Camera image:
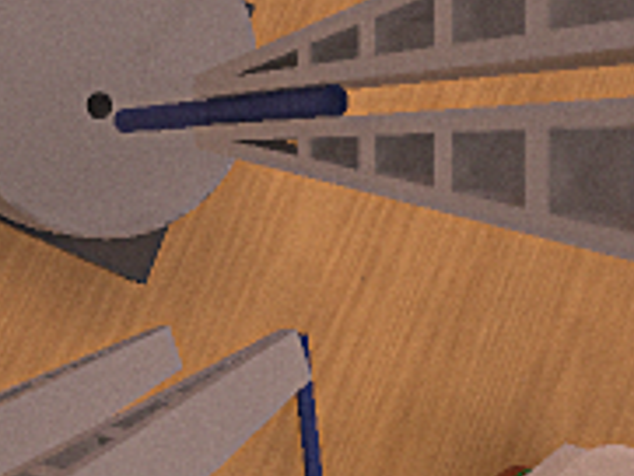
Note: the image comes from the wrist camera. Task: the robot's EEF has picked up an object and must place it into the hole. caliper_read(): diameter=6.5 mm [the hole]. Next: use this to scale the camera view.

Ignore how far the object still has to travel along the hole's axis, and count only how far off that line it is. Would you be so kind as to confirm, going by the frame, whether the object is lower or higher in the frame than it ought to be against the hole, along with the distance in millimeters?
Lower, 3.9 mm
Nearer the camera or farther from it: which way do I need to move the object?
Farther from it.
